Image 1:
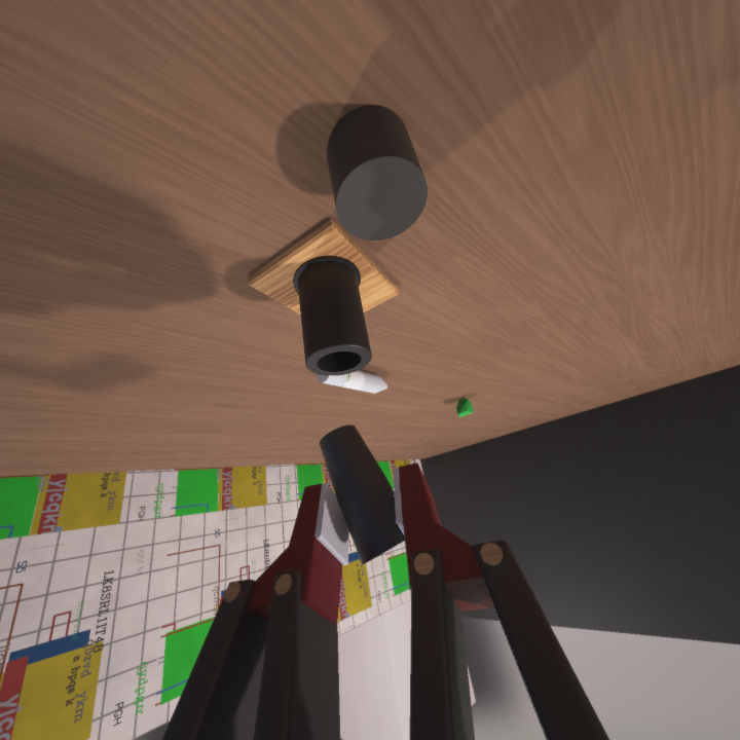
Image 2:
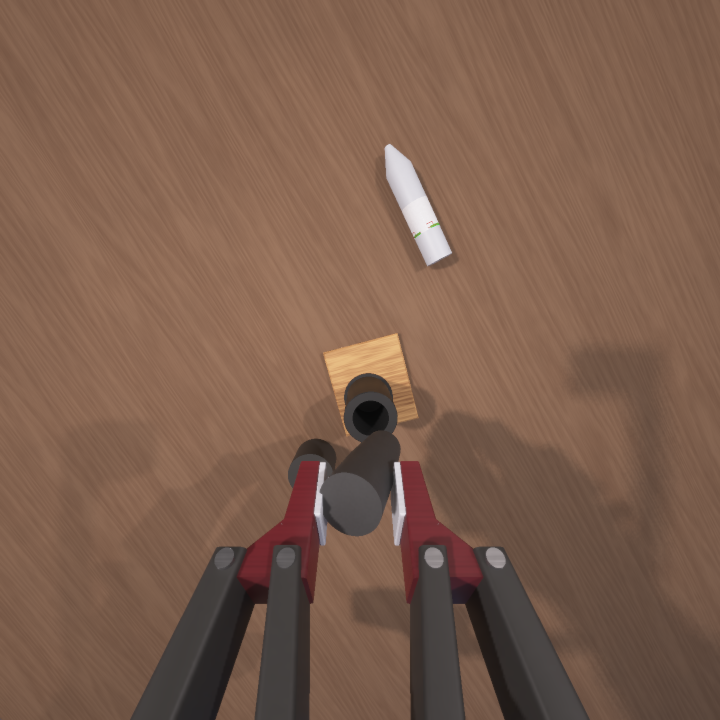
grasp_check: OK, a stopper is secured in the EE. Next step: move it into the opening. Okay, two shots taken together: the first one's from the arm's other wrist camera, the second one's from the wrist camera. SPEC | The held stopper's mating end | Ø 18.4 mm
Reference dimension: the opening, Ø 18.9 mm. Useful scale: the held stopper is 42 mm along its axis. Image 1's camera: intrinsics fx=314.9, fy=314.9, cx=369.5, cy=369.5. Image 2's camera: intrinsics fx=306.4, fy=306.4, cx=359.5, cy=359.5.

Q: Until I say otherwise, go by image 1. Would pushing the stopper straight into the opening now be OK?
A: No. Swing the stopper's rear end 17 degrees left and 7 degrees farther from the camera, pivoting on its leading end. Move the stopper 5 mm right and 1 mm farther from the camera. Then push it straight in.
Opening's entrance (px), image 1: (339, 362)
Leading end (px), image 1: (337, 435)
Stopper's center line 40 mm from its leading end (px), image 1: (387, 543)
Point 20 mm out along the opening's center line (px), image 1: (345, 407)
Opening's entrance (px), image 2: (370, 418)
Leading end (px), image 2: (383, 447)
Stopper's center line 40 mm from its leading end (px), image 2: (351, 501)
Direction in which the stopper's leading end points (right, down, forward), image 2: [0.31, -0.13, 0.94]
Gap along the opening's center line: 31 mm
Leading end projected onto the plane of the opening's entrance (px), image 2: (378, 422)
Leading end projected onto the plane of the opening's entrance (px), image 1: (328, 362)
